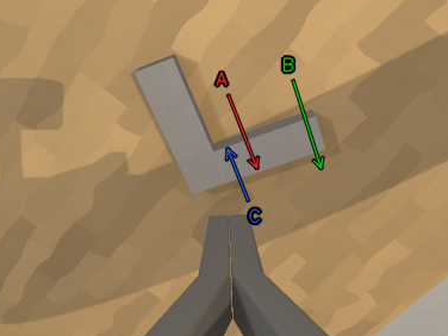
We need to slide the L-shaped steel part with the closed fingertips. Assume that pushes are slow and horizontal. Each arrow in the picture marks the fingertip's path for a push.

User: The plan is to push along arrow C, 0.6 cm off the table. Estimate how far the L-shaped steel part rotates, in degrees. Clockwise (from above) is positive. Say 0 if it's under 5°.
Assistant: 0
